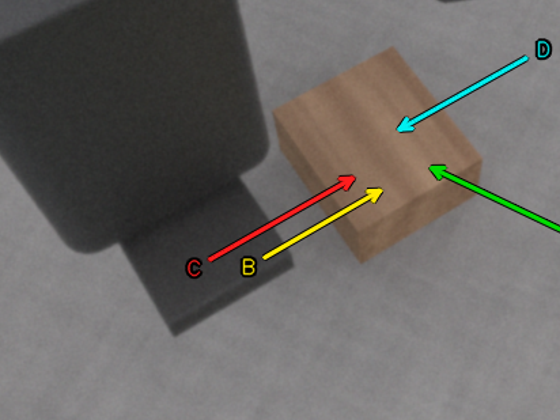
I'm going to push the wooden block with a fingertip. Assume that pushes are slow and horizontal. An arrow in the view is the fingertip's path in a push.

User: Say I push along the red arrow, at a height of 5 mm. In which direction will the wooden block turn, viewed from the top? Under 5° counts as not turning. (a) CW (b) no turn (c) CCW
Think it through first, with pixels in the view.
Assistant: The push goes from (210, 259) to (352, 178).
In the view, it goes mostly right.
The center of mass is at (376, 153). Projected to the push's height, it's at (377, 164).
The push's line passes through the center of mass.
Pushing right, through the center of mass, slides it with almost no turn.
Answer: b
